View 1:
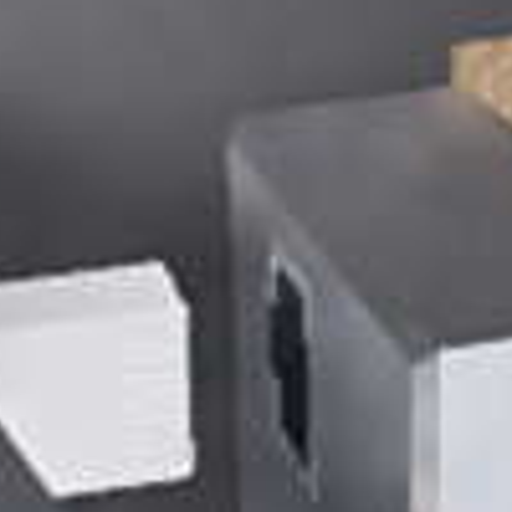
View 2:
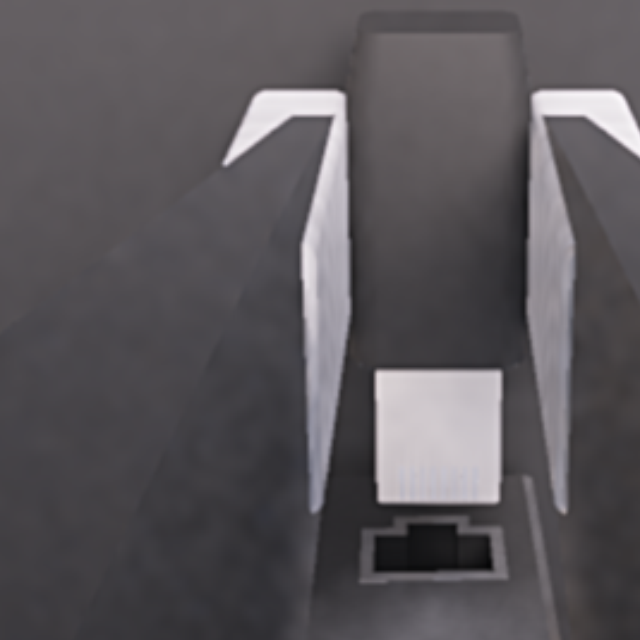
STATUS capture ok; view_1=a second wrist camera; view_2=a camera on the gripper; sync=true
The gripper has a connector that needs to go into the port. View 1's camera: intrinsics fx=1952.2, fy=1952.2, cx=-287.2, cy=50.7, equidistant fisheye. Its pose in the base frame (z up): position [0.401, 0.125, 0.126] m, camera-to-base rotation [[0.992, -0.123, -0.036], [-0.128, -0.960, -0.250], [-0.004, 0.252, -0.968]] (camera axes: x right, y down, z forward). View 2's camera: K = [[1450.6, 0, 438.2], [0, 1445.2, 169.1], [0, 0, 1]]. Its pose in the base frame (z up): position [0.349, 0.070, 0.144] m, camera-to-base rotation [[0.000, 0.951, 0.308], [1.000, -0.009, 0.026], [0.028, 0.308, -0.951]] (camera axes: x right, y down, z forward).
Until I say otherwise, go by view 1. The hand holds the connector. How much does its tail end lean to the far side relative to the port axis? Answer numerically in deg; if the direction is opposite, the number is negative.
0.0

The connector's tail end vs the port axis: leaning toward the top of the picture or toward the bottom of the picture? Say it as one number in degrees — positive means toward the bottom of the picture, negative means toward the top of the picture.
0.0

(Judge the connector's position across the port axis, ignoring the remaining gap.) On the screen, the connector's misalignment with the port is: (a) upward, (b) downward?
(a) upward

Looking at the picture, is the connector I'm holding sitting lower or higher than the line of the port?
higher
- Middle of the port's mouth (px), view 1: (292, 365)
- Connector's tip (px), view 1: (178, 368)
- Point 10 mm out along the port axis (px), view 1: (136, 388)
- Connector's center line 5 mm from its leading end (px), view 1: (99, 379)
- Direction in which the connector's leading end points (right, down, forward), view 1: [0.99, -0.12, -0.04]
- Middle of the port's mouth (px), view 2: (432, 553)
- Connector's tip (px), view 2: (438, 485)
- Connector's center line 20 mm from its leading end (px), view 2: (438, 298)
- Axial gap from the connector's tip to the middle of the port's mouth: 7.2 mm
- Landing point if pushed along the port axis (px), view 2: (438, 548)
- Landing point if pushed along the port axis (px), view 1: (288, 352)
